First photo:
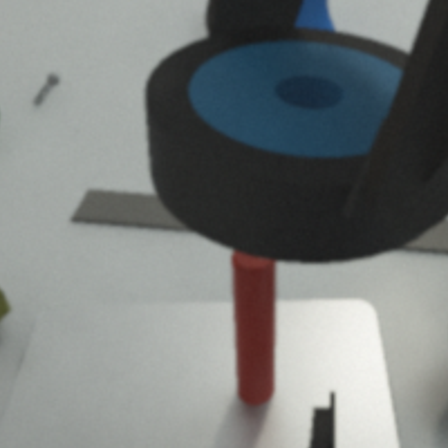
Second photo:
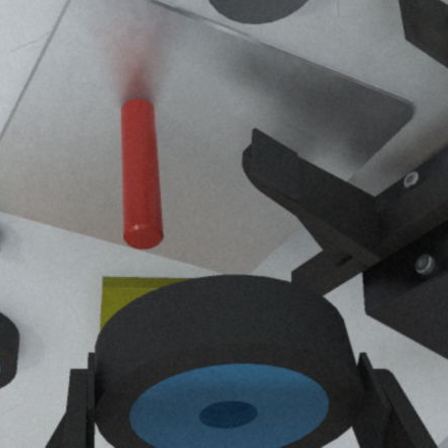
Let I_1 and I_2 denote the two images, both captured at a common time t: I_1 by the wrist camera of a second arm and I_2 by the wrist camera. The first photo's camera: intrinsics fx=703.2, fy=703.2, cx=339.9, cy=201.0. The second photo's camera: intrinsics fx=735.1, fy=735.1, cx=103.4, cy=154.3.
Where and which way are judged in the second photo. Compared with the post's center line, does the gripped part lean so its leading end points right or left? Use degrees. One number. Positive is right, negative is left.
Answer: -1
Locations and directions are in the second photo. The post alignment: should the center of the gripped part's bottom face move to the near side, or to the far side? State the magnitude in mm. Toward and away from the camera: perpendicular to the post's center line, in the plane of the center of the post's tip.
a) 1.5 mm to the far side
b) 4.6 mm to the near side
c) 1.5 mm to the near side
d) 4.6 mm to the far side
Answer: a
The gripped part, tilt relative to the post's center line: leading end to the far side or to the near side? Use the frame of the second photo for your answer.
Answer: Far side
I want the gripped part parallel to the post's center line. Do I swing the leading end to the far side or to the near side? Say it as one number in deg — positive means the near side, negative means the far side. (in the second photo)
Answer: 2
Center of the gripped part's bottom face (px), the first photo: [303, 167]
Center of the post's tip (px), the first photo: [254, 254]
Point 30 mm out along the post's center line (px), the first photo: [252, 130]
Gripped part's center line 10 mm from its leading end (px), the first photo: [307, 116]
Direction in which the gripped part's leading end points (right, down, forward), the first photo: [-0.10, 0.80, 0.59]
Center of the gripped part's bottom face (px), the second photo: [218, 346]
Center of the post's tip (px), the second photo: [143, 239]
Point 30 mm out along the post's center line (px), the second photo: [149, 356]
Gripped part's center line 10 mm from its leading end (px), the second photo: [225, 392]
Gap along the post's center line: 29.6 mm
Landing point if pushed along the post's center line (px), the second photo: [204, 230]
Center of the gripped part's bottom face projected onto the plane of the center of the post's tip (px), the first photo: [298, 293]
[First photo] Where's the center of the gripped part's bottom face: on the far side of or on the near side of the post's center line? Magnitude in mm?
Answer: Near side, 11.2 mm
